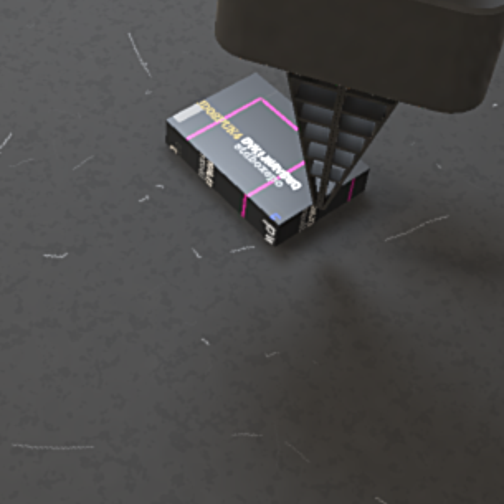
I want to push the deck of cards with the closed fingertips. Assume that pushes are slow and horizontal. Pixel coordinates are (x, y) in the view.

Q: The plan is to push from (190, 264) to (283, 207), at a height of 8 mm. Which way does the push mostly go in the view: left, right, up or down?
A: right

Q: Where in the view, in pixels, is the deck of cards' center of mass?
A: (264, 155)

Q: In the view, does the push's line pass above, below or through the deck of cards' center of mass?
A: Below it

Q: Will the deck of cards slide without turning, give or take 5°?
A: No.
